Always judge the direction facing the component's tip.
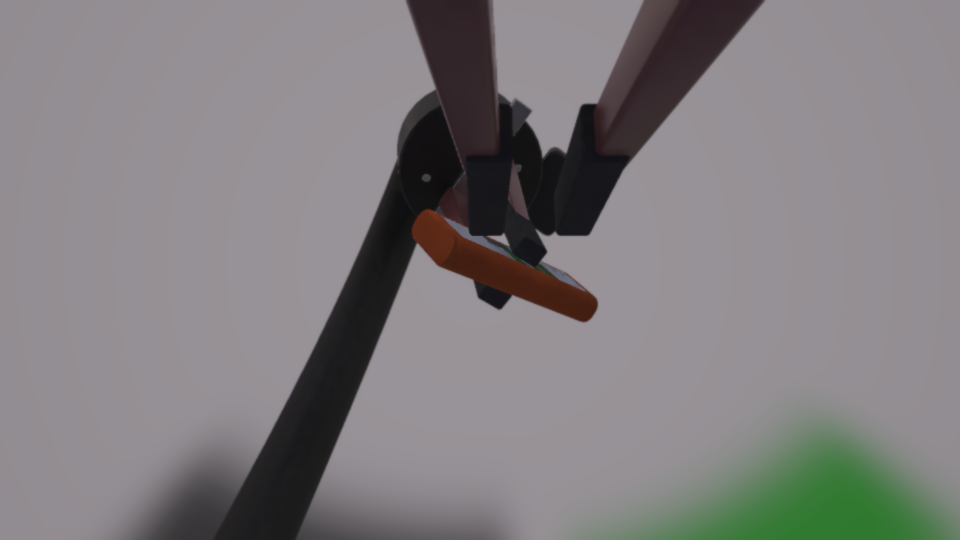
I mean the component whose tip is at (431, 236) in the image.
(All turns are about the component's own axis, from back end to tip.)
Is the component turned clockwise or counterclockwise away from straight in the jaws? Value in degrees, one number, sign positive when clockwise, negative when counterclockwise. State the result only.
-8
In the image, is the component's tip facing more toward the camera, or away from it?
Toward
